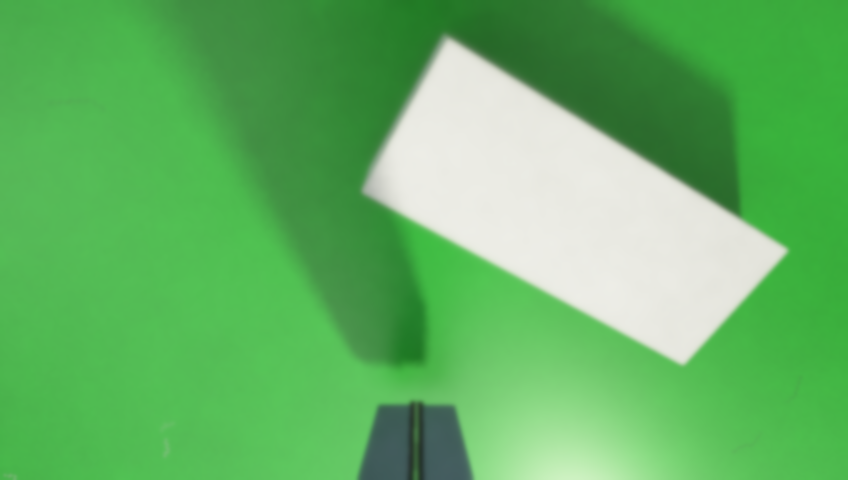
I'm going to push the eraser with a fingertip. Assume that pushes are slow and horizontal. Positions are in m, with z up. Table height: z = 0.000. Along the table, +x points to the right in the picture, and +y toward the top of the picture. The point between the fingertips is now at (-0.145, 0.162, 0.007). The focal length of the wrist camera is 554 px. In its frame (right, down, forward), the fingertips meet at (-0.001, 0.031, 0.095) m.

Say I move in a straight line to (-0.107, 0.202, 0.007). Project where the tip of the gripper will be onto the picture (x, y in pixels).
(685, 194)

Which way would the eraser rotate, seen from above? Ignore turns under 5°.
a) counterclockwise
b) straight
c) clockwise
a
